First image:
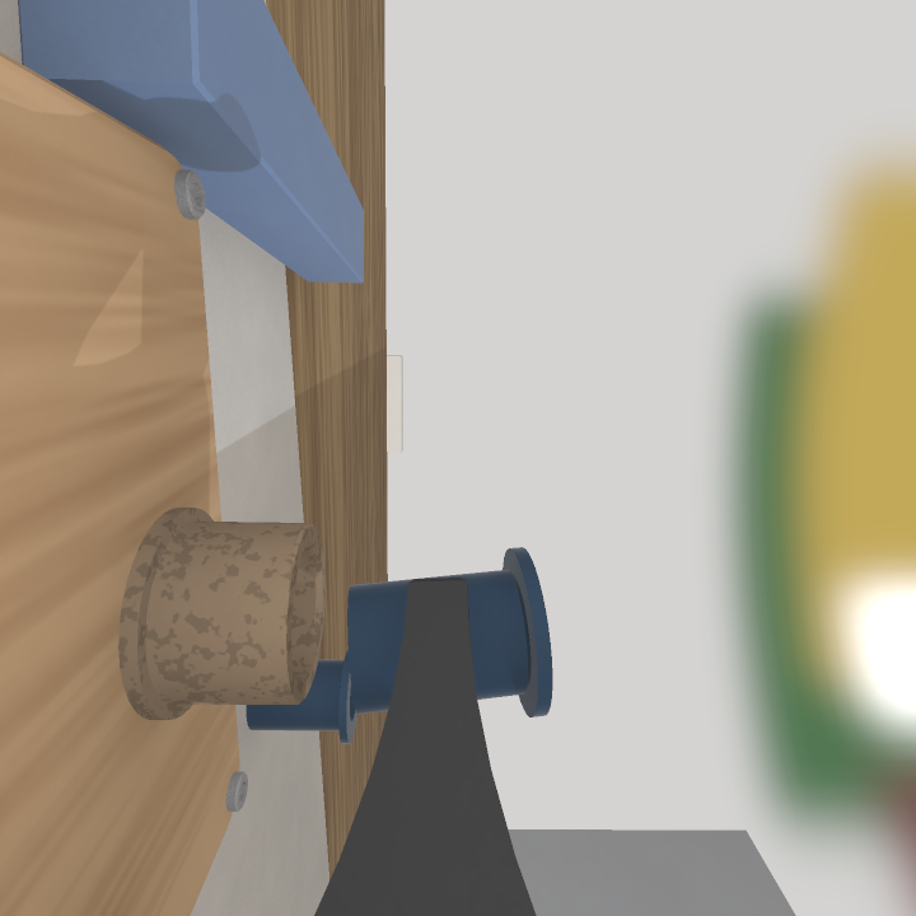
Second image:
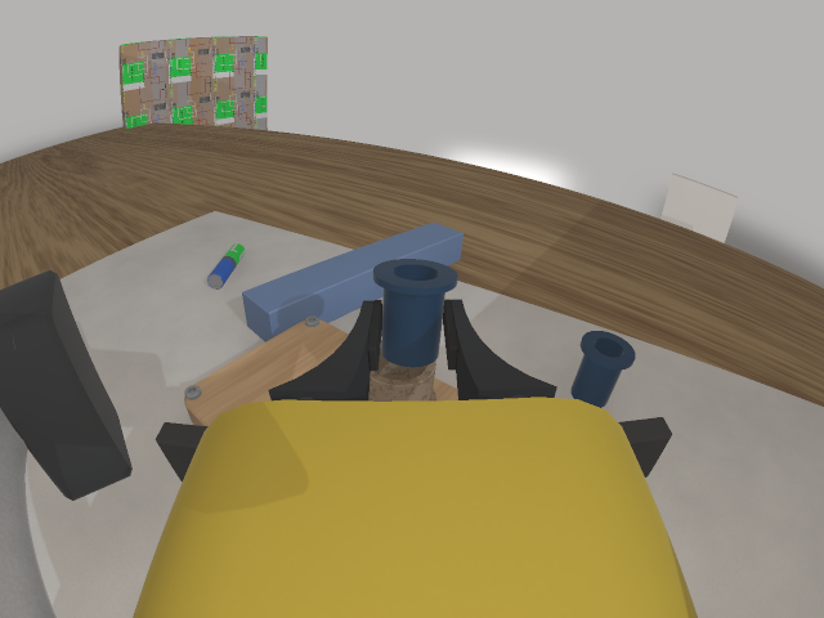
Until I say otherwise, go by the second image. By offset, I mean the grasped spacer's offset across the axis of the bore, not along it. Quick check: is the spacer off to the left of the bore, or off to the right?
It's off to the right.

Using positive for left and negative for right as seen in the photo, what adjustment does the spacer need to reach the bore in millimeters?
+4 mm

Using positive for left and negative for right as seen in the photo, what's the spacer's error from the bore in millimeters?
-4 mm

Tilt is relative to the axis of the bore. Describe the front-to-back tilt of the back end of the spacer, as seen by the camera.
Leaning away from the camera

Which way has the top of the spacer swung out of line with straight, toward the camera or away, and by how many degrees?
Away from the camera, 7°

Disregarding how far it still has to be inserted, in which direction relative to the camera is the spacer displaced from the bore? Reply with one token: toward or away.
toward

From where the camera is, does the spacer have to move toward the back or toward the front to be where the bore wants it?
back
